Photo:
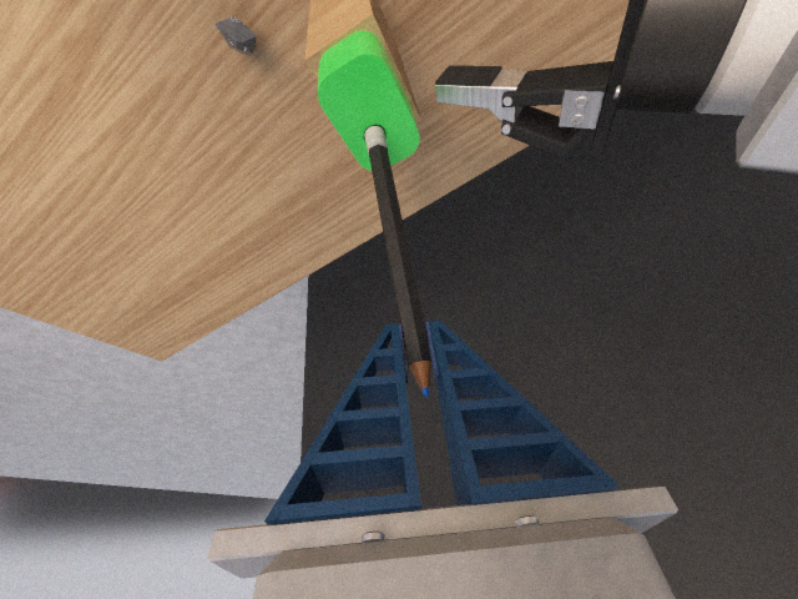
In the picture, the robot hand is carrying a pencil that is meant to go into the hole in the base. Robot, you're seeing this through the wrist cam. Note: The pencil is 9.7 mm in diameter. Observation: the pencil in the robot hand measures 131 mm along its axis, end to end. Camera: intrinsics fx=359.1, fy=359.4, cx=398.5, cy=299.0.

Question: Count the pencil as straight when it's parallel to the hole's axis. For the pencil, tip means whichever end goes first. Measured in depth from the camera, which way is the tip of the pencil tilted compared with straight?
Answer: Toward the camera
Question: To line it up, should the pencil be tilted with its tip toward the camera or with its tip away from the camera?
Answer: Tilt it 13.0° with its tip away from the camera.
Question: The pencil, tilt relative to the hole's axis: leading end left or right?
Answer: left
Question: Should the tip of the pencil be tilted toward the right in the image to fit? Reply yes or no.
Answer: yes
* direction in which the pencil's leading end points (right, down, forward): [-0.17, -0.90, 0.41]
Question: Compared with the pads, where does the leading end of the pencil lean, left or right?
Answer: left
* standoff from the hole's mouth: 2 mm
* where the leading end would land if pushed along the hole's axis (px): [373, 130]
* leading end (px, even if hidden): [374, 132]
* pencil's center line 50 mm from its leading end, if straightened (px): [383, 194]
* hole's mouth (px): [375, 136]
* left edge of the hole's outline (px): [364, 138]
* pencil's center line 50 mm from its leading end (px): [390, 213]
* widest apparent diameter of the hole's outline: 22 px
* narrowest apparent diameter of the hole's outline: 21 px
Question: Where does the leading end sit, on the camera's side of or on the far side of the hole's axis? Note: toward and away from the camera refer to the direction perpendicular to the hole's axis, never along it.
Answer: camera's side
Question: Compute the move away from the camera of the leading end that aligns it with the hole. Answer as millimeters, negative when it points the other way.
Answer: 3
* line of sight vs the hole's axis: 28.4°
